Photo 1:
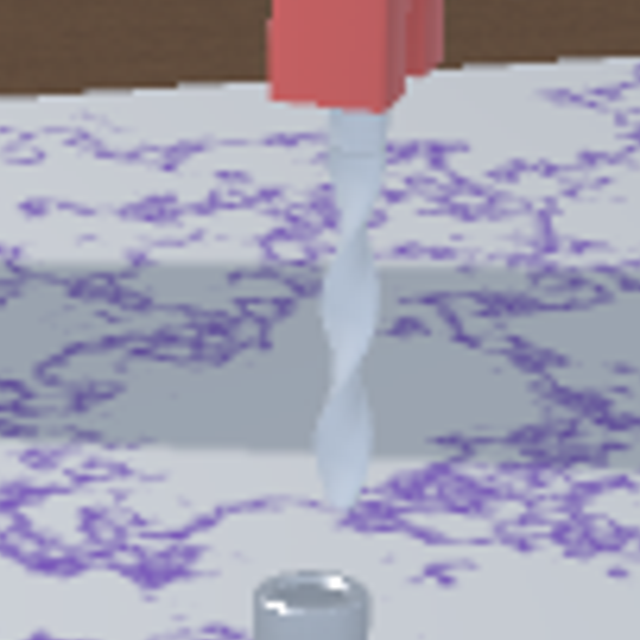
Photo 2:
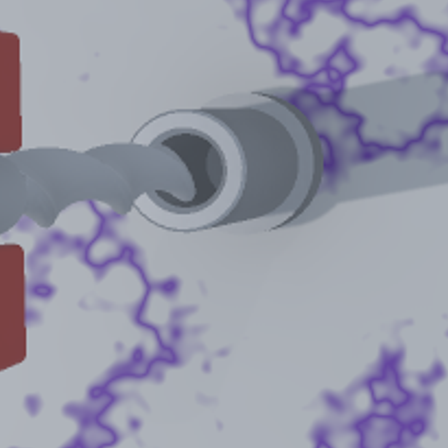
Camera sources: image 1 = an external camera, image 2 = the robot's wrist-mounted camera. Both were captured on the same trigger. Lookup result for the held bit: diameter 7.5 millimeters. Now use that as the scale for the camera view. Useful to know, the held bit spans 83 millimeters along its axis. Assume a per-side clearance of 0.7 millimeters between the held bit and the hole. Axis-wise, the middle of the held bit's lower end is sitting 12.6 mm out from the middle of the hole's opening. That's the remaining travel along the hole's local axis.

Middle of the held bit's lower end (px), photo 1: (340, 500)
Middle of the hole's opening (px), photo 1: (312, 590)
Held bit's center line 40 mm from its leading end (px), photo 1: (354, 194)
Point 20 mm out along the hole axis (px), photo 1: (316, 442)
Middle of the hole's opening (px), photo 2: (183, 170)
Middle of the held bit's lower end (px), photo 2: (172, 173)
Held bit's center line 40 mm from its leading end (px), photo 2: (16, 190)
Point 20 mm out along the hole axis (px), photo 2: (117, 178)
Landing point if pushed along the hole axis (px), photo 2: (211, 168)
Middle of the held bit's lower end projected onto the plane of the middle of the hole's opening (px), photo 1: (337, 593)
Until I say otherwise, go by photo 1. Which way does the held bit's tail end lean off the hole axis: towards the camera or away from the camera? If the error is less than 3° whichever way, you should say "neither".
neither
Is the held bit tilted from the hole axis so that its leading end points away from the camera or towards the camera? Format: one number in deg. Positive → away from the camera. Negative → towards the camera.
0
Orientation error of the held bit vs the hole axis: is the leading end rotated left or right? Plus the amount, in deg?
Left, 1°
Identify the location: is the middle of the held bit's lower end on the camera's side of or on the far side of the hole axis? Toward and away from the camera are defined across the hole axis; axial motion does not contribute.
Camera's side
